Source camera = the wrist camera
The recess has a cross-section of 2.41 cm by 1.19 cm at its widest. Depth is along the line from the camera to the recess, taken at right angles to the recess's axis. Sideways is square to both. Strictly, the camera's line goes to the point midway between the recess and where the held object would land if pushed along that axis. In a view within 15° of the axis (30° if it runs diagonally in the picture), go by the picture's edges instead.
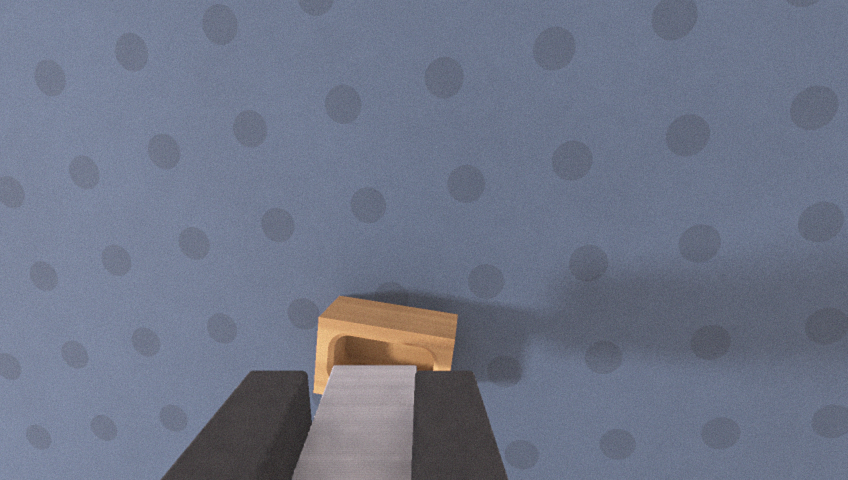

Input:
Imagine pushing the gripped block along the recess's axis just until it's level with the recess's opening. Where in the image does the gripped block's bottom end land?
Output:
(383, 357)

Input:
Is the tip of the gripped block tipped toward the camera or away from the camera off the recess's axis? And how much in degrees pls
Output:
Toward, 1°

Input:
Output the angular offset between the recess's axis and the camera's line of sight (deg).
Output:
31°

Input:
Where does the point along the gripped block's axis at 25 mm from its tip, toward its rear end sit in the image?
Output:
(357, 469)

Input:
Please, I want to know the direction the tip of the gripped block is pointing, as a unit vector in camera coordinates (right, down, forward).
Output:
[0.00, -0.27, 0.96]

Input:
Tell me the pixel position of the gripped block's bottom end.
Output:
(375, 375)

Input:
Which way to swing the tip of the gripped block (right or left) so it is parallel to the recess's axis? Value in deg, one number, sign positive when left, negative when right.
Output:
-8

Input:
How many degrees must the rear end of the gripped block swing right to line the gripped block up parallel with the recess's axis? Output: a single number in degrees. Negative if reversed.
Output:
-8

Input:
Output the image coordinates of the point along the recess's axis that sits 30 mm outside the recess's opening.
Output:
(340, 459)

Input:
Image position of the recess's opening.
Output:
(381, 367)

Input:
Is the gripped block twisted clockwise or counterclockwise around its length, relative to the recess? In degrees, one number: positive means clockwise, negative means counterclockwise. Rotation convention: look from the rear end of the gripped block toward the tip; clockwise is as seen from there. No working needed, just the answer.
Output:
-7

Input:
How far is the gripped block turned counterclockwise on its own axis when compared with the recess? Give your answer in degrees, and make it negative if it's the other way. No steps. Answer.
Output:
7

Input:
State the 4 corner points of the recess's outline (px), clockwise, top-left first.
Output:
(333, 335), (435, 352), (429, 398), (330, 380)

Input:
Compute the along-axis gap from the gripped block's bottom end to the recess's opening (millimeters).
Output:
8.0 mm

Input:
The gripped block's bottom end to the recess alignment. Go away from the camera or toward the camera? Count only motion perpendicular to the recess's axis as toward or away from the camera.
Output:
Away

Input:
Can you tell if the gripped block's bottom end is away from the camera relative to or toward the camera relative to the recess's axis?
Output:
Toward

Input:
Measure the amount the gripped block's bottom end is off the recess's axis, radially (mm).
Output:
2.6 mm
